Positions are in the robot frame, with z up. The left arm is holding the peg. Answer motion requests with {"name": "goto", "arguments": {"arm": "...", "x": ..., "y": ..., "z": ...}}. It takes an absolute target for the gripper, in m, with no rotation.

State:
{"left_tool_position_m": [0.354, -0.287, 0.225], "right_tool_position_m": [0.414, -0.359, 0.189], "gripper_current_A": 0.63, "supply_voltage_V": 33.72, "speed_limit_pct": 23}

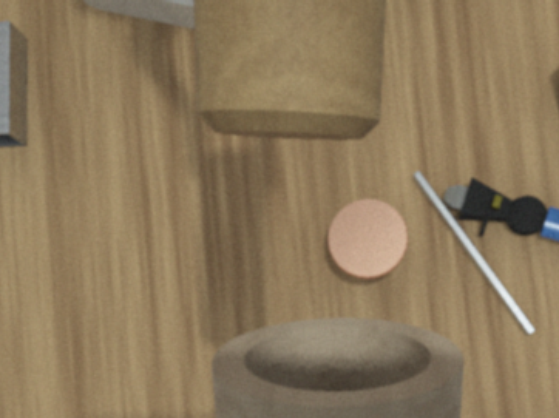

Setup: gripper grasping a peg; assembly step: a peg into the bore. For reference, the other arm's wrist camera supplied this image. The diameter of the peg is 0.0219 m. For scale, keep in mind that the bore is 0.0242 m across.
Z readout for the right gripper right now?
0.189
